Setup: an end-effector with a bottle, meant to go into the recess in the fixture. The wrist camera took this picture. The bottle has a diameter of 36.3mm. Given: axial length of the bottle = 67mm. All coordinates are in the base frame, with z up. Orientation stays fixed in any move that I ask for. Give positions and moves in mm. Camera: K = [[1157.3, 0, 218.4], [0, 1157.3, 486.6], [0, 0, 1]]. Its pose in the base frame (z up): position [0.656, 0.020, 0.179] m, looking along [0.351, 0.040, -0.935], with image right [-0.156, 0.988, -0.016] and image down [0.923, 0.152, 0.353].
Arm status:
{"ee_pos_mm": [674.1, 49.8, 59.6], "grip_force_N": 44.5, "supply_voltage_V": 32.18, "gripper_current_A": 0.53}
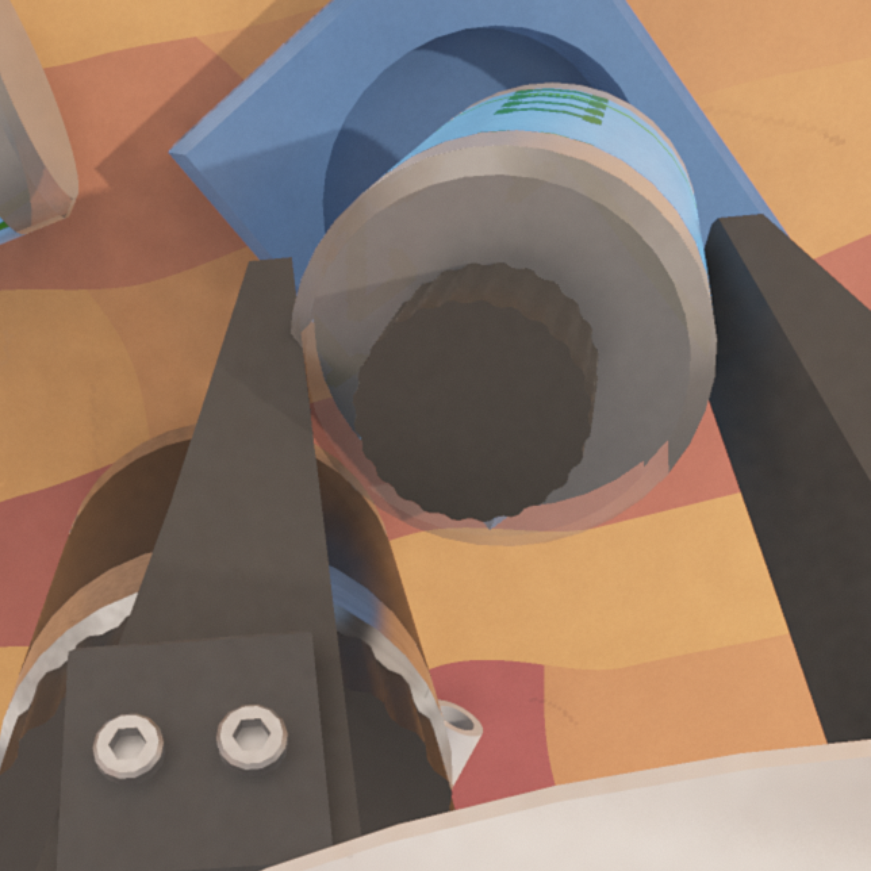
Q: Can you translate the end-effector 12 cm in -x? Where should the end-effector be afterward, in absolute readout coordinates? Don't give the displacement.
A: [554.1, 49.8, 59.6]

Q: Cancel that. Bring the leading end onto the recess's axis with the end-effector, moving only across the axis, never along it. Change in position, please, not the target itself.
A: [-1.7, -4.9, 0.0]
